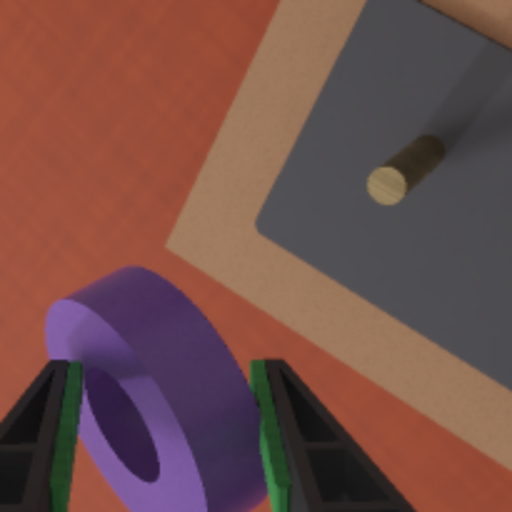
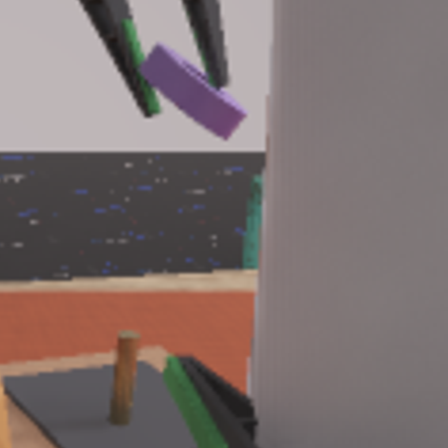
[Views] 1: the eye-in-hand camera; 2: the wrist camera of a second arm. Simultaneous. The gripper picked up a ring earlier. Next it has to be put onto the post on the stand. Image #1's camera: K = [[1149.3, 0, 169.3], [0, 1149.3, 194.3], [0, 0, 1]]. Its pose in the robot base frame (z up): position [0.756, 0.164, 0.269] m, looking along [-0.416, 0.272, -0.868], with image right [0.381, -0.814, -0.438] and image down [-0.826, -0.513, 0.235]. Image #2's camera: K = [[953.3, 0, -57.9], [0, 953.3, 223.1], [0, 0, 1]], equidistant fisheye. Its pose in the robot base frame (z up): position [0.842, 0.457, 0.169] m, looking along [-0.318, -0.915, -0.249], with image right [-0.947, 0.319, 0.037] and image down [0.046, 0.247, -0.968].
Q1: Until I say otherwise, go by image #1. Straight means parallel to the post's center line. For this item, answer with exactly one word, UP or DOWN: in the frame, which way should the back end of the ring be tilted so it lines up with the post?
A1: UP

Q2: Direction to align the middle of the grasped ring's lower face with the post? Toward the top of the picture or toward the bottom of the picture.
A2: up

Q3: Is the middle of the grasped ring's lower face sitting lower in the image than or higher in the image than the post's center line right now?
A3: lower

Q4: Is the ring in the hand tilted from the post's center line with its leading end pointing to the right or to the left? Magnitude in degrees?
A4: 29° right

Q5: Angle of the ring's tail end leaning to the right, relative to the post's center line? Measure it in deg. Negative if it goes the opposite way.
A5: -29
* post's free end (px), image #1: (386, 185)
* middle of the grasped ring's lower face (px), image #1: (185, 386)
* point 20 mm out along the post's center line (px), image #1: (356, 211)
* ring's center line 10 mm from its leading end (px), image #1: (127, 421)
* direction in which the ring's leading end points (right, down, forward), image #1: [0.80, -0.40, 0.45]
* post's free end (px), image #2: (128, 334)
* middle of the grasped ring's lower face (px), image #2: (182, 103)
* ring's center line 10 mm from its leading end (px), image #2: (201, 79)
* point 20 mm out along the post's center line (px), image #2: (134, 279)
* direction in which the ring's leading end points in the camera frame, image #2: [-0.56, 0.75, 0.36]
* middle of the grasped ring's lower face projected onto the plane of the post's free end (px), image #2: (160, 331)
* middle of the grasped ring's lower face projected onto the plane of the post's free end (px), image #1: (354, 235)
